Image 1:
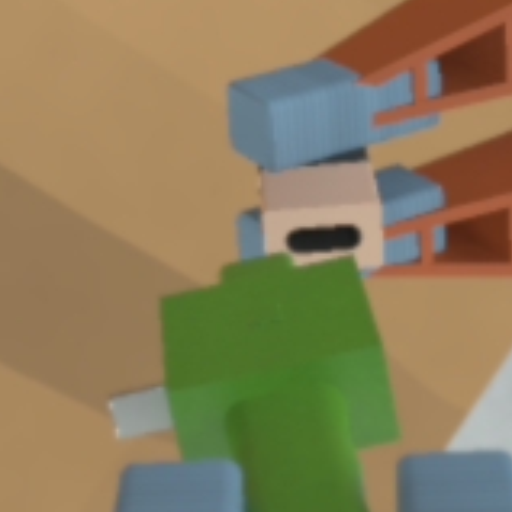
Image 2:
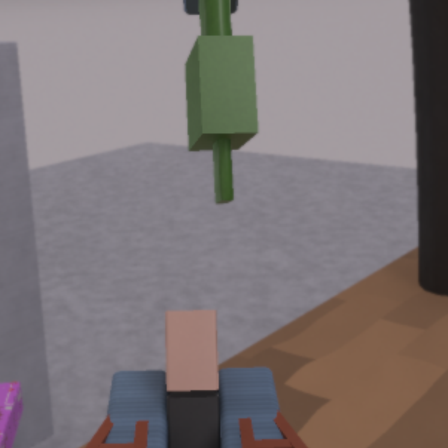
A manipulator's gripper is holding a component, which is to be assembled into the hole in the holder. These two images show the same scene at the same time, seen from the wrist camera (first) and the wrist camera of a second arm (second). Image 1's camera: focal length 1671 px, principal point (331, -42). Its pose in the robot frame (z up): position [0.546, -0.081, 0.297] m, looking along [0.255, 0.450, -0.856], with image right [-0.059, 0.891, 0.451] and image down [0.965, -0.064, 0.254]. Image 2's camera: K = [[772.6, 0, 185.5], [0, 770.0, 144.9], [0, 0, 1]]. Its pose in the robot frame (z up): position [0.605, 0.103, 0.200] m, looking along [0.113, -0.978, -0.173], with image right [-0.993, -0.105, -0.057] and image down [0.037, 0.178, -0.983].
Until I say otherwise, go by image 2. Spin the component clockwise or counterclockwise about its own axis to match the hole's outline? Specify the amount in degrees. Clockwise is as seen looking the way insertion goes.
7 deg clockwise

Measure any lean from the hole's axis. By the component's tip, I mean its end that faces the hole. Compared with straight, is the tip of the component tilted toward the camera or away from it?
The tip is tilted 3° away from the camera.

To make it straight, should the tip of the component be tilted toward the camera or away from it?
The tip should be tilted 3° toward the camera.

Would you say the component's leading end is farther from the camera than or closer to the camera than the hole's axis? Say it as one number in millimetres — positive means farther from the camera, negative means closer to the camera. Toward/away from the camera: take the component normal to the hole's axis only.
7

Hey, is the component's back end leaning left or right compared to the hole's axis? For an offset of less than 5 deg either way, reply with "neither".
neither

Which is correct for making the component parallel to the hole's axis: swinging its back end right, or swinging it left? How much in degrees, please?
1 deg right
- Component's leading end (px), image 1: (255, 267)
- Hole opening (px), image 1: (323, 239)
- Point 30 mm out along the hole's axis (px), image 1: (348, 388)
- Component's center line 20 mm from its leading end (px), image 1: (277, 379)
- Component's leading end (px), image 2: (224, 201)
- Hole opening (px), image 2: (190, 310)
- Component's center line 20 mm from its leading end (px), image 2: (218, 83)
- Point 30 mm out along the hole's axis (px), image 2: (185, 117)
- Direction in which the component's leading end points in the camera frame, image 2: [0.04, 0.99, -0.16]
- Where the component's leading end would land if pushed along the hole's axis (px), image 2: (228, 309)
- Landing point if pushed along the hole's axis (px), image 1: (250, 191)

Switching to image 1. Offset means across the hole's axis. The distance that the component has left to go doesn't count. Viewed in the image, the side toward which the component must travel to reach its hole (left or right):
Right

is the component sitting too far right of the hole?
no
